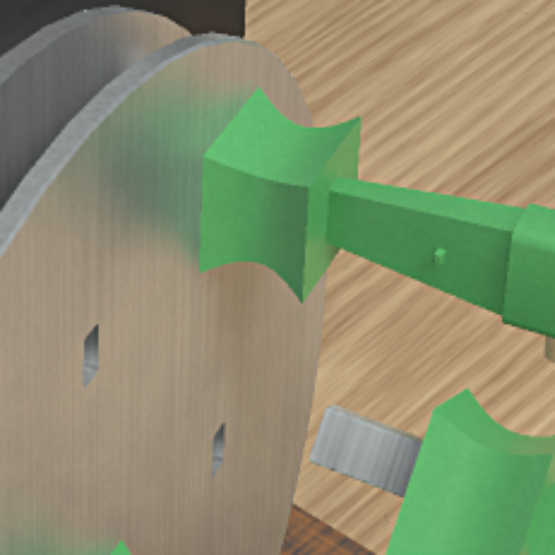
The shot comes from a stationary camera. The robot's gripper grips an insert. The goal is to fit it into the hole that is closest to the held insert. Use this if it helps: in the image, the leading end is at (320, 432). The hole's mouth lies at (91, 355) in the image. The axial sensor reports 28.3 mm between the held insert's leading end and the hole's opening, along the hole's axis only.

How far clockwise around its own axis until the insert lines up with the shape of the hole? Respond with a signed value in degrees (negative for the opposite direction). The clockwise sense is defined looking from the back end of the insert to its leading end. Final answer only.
-30
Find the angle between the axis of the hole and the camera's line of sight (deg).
70°
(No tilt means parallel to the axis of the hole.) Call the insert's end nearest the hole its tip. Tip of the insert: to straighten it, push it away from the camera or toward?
Away
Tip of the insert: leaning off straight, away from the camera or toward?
Toward
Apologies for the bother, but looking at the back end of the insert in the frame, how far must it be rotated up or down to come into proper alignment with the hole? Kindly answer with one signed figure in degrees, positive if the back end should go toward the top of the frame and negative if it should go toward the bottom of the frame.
+3°
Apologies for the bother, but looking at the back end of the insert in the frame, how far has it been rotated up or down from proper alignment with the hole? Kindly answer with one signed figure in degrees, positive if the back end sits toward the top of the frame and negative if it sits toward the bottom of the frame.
-3°
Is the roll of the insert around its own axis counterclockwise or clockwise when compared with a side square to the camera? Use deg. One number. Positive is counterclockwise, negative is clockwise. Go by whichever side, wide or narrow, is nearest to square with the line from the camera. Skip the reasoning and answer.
+14
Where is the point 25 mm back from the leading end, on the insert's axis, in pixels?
(527, 511)
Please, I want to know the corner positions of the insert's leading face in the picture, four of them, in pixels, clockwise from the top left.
(326, 407), (333, 403), (315, 457), (307, 462)
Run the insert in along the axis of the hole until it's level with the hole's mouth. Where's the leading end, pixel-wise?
(94, 361)
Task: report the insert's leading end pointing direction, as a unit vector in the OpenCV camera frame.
[-0.92, -0.33, 0.20]
